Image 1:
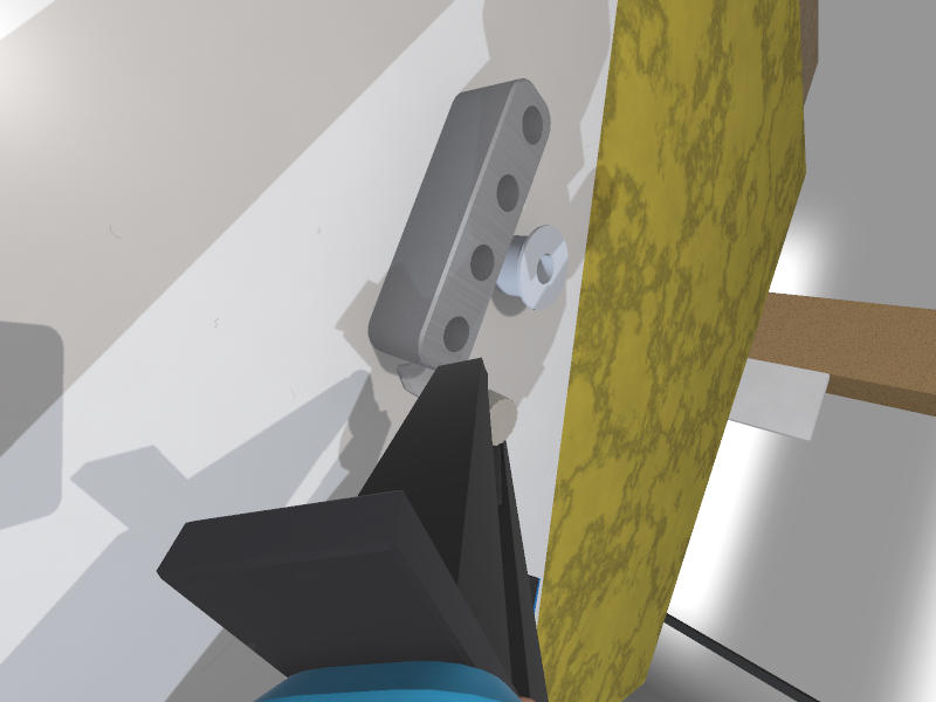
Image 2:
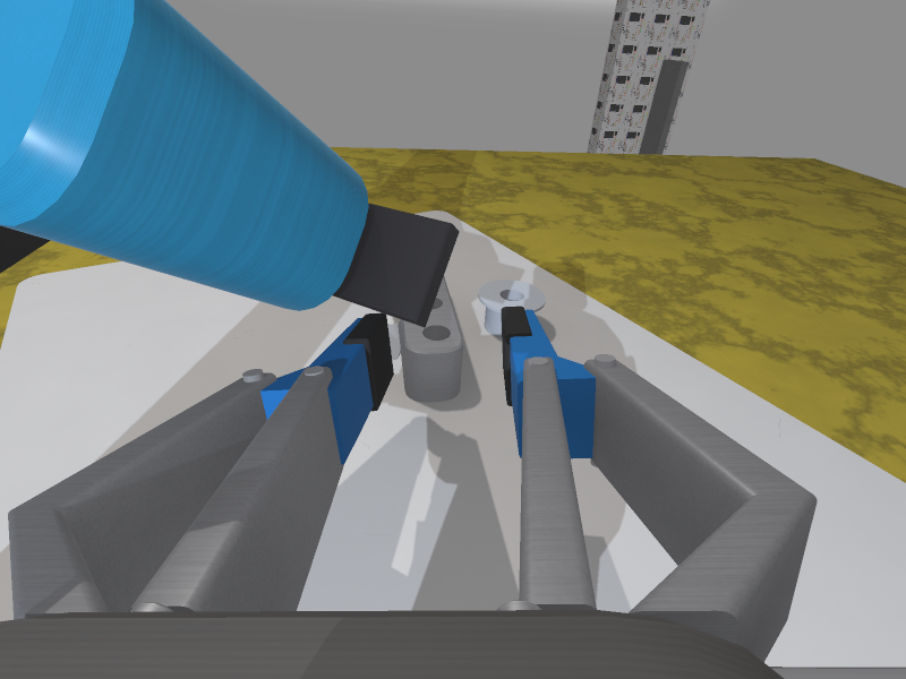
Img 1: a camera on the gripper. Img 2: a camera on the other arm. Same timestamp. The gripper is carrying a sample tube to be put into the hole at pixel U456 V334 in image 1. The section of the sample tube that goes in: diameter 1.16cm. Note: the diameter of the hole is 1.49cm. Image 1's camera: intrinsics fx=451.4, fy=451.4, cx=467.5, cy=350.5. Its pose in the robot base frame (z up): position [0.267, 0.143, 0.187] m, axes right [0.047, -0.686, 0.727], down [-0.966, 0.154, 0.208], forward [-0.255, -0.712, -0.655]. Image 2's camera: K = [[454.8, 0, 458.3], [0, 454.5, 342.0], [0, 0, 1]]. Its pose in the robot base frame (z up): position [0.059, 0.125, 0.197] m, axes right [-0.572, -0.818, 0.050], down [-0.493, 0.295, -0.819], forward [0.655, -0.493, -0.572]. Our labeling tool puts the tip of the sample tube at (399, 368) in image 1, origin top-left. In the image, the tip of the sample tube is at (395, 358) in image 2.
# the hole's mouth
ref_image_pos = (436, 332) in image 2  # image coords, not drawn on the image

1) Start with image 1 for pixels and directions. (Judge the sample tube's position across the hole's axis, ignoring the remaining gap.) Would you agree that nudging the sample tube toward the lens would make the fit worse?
Yes
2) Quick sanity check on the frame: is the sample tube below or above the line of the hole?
Below
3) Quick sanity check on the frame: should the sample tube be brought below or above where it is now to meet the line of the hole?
Above
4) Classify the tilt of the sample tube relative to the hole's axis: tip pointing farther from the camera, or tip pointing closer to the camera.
Farther
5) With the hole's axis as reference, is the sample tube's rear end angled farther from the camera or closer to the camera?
Closer
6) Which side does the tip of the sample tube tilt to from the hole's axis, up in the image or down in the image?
Up
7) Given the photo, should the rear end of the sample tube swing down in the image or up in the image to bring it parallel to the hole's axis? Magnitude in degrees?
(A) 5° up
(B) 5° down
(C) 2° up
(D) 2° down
A
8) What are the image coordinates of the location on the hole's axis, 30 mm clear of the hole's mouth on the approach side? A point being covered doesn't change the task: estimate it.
(515, 349)
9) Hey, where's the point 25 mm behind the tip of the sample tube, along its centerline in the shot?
(441, 390)
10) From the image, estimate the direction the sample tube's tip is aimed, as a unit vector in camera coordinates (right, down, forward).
[-0.66, -0.27, 0.70]
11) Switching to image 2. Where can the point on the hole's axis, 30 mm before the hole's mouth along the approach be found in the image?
(437, 282)
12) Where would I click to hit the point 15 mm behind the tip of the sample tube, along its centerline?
(392, 334)
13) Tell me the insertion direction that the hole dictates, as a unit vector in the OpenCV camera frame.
[-0.05, 0.82, 0.57]
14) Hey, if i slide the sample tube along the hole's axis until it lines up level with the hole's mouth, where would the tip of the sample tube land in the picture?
(395, 358)
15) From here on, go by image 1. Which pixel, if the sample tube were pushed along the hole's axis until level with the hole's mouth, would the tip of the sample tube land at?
(398, 368)
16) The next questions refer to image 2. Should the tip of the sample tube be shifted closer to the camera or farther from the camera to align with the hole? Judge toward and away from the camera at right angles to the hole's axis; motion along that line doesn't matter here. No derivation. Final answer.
Farther
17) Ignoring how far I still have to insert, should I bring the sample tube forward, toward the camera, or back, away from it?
I should bring it back.
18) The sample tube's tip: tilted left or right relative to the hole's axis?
Right
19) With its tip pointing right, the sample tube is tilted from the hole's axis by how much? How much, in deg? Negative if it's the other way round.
3
